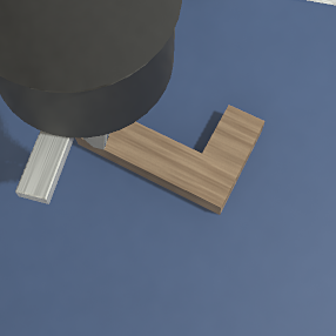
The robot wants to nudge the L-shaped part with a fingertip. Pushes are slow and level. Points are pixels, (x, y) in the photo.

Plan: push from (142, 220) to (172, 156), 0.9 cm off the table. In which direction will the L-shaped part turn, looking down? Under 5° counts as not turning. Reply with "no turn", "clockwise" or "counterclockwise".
no turn
